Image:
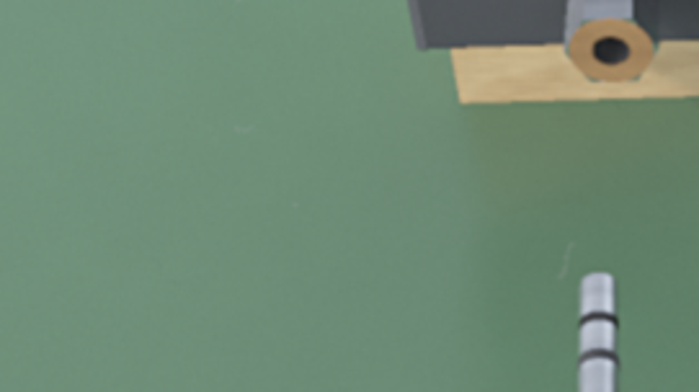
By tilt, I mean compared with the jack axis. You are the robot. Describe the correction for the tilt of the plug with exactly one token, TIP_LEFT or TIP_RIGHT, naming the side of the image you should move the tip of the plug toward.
TIP_RIGHT
